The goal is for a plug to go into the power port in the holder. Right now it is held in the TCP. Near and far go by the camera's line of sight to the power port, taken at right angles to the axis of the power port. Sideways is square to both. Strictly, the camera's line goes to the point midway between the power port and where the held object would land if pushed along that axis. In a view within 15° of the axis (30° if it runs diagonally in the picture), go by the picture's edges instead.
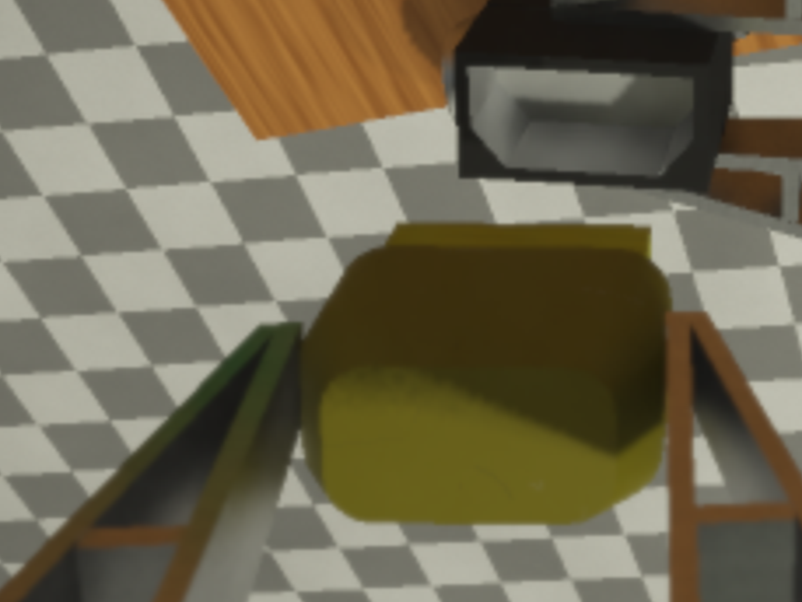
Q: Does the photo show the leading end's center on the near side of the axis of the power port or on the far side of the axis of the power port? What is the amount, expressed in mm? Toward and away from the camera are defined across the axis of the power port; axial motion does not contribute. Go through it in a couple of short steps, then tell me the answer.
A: Leading end at (525, 278), power port at (581, 122)
Gap along the axis ≈ 24.7 mm
Pushed straight in, it lands at (580, 153)
Its miss has a component of 28.5 px to the far side
Scale that way ≈ 8.55 px/mm
Offset = 28.5 / 8.55 = 3.3 mm
Final answer: 3.3 mm to the far side
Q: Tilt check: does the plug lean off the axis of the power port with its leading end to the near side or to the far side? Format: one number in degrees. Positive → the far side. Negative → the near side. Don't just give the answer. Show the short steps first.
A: Leading end at (525, 278)
20 mm back along its center line: (490, 383)
If it were straight, that would be at (467, 412)
The difference has a component of 33.5 px to the near side
At about 10.59 px/mm, that's 33.5 / 10.59 = 3.2 mm
Its rear end leans asin(3.2 / 20) = 9° that way, so its leading end points to the far side
Final answer: 9
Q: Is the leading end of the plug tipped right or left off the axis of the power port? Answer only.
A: left
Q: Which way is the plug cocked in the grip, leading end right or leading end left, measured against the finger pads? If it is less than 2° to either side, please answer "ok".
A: right
